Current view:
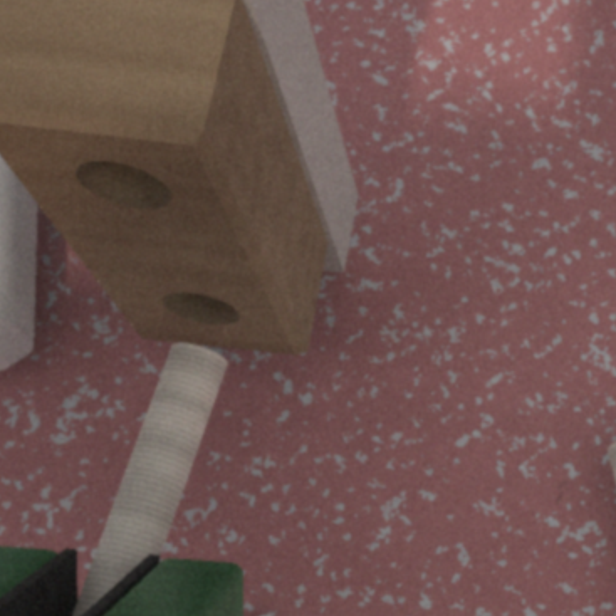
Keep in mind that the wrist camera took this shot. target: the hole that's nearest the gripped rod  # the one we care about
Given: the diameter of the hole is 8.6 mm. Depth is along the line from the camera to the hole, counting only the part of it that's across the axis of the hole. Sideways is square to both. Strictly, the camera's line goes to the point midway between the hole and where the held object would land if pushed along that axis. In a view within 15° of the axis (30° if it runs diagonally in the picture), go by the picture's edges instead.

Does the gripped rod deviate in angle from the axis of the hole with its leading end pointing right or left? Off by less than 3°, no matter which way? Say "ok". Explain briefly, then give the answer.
Leading end at [199, 355]
20 mm back along its center line: [141, 518]
If it were straight, that would be at [163, 521]
The difference has a component of 21.9 px left
At about 9.83 px/mm, that's 21.9 / 9.83 = 2.2 mm
Its back end leans asin(2.2 / 20) = 6° that way, so its leading end points right
Answer: Right
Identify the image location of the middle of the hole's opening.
[201, 309]
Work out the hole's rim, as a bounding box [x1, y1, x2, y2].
[162, 292, 239, 324]
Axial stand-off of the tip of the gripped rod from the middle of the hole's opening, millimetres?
5.8 mm
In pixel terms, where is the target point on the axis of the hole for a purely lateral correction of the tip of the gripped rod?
[191, 354]
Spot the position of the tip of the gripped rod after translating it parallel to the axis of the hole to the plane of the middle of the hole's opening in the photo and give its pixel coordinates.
[209, 309]
